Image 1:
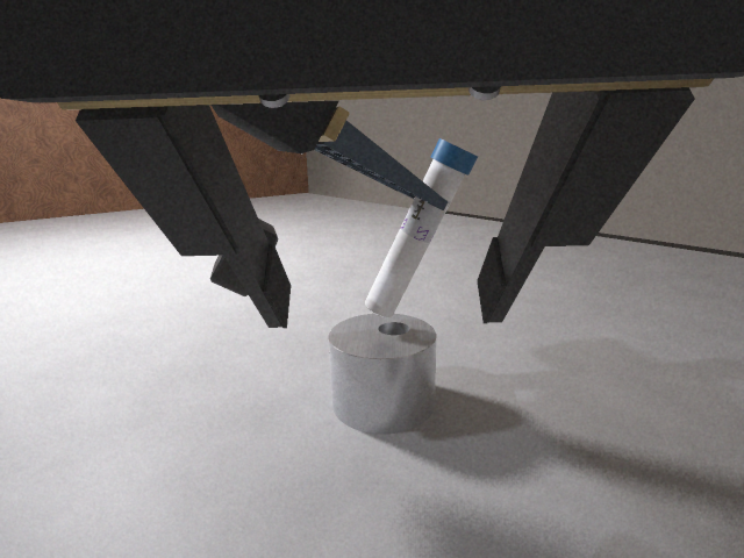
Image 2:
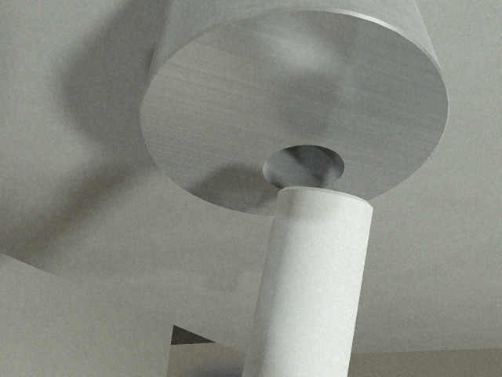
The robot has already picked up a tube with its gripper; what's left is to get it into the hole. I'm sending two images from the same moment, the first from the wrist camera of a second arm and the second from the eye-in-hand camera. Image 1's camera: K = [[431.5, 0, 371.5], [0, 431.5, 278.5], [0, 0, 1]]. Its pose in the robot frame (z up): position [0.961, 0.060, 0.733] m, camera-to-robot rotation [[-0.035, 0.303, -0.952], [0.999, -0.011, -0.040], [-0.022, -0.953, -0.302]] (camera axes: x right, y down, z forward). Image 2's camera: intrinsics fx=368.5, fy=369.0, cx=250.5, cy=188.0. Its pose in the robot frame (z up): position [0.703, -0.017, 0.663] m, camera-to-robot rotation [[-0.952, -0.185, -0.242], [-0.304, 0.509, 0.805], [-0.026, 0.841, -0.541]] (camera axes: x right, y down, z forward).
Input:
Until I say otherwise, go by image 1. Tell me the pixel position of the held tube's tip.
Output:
[378, 309]
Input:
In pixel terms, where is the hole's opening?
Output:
[393, 328]
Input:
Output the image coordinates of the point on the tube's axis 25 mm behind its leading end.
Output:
[392, 280]
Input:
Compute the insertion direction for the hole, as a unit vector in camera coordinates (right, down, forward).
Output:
[0.02, 0.95, 0.30]
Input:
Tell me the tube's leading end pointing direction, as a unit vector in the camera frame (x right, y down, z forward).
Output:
[-0.40, 0.85, 0.34]
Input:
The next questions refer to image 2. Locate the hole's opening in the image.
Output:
[303, 170]
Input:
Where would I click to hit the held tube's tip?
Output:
[325, 197]
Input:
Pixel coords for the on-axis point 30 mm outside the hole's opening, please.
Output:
[309, 268]
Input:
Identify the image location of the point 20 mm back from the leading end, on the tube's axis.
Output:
[310, 279]
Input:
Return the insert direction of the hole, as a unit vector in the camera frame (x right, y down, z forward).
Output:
[0.03, -0.84, 0.54]
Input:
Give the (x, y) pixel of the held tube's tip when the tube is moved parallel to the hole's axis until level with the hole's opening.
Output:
[320, 147]
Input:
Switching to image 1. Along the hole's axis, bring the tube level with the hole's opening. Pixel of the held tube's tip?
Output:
[378, 328]
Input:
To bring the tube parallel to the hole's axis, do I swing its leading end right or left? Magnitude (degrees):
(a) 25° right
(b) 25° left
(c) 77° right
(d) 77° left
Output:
a
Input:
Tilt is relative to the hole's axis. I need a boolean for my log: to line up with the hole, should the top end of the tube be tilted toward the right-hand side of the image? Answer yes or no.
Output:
no
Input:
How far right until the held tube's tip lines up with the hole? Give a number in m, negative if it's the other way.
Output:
0.0112
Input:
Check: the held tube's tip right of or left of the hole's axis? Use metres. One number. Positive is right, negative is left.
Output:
-0.0112
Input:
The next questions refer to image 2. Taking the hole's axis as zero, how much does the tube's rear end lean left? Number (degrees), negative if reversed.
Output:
14
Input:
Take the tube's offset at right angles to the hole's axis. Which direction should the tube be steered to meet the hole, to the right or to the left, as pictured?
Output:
It should be steered to the left.
